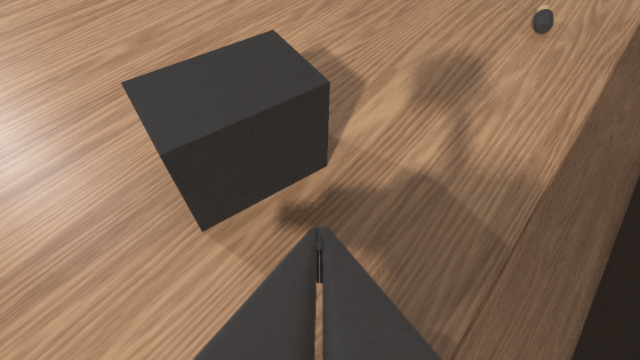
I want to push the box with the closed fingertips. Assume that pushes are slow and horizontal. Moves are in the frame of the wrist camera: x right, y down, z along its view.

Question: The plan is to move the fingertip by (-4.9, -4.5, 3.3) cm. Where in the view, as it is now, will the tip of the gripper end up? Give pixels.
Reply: (231, 150)

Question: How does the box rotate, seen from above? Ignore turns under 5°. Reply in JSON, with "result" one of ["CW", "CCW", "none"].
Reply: {"result": "CW"}

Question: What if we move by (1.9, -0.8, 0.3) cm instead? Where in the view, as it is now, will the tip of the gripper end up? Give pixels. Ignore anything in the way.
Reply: (360, 223)

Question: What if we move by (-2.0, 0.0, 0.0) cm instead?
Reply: (276, 242)
